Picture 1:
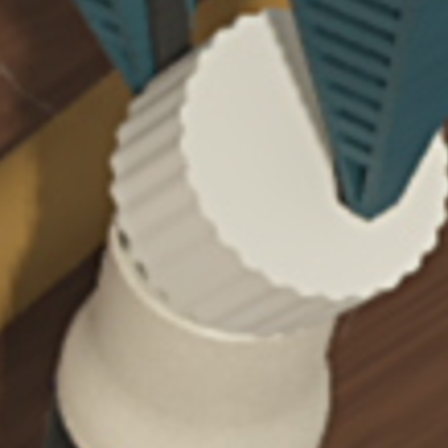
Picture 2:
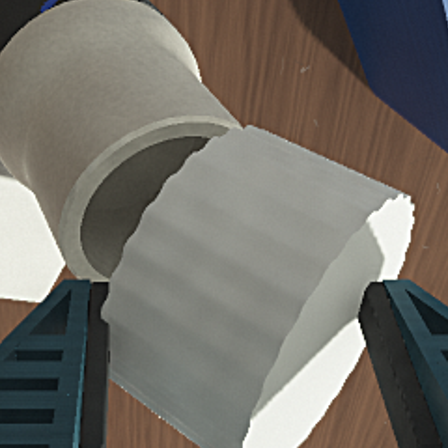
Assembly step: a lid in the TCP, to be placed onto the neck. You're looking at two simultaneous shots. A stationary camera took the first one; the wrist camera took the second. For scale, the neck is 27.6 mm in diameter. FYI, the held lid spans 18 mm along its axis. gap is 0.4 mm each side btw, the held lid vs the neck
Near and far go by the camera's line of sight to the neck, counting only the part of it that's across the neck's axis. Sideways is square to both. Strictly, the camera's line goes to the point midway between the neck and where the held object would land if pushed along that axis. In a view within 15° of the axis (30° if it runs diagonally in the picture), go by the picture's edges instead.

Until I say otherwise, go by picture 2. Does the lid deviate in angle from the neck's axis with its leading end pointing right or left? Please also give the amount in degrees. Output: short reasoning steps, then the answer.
Leading end at (197, 259)
10 mm back along its center line: (271, 303)
If it were straight, that would be at (238, 321)
The difference has a component of 38.4 px right
At about 9.51 px/mm, that's 38.4 / 9.51 = 4.0 mm
Its tail end leans asin(4.0 / 10) = 24° that way, so its leading end points left
=> left, 24°
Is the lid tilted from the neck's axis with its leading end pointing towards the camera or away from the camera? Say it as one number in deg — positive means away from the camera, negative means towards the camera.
-13
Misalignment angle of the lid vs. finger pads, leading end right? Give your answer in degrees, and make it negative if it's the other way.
-49
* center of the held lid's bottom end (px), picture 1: (243, 194)
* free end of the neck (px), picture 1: (231, 240)
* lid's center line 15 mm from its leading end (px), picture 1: (306, 157)
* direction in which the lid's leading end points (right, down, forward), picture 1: [-0.39, 0.39, 0.84]
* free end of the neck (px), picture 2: (168, 215)
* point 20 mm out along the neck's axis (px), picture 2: (247, 334)
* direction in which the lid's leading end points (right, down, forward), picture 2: [-0.75, -0.41, 0.52]
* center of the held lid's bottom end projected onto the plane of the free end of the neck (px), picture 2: (168, 215)
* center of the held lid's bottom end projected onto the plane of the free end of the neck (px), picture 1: (231, 241)
